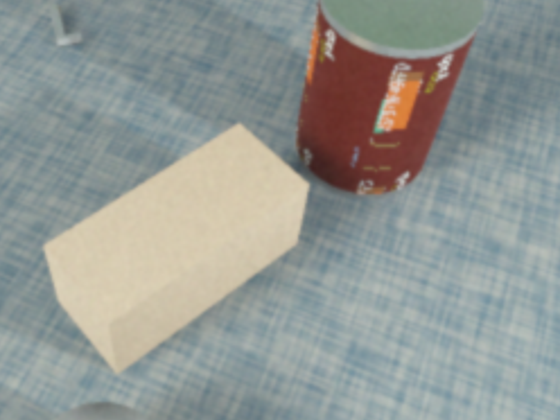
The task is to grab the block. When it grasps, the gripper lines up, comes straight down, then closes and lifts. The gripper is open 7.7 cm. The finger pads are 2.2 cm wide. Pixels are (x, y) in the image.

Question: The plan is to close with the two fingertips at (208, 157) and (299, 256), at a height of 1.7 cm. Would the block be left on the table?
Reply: No.
